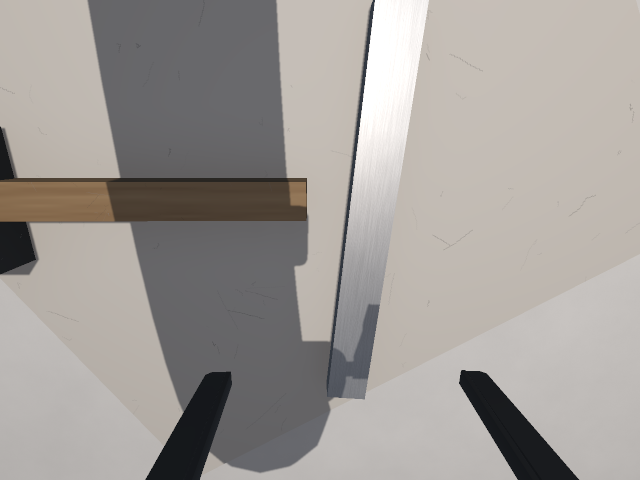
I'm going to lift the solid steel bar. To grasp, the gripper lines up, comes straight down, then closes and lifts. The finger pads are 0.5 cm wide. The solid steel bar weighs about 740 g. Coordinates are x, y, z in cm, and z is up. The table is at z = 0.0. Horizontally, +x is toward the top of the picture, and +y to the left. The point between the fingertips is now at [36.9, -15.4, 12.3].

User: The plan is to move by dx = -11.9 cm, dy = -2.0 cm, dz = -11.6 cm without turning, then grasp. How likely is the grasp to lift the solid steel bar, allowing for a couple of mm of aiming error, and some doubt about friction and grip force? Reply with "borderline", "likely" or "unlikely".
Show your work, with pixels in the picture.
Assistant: Open fingertips: [309, 403] and [399, 403]
Their height above the table: 0.7 cm
Way in: clear.
Between the pads: nothing. They close 0.8 cm to the side of it.
Answer: unlikely

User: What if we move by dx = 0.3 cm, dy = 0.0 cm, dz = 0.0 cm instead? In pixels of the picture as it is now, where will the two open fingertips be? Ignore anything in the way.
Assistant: [230, 367] and [460, 366]

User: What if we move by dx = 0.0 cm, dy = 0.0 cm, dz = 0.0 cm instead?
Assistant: [231, 378] and [460, 377]

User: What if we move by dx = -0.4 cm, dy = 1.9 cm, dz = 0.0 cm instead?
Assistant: [168, 389] and [395, 388]
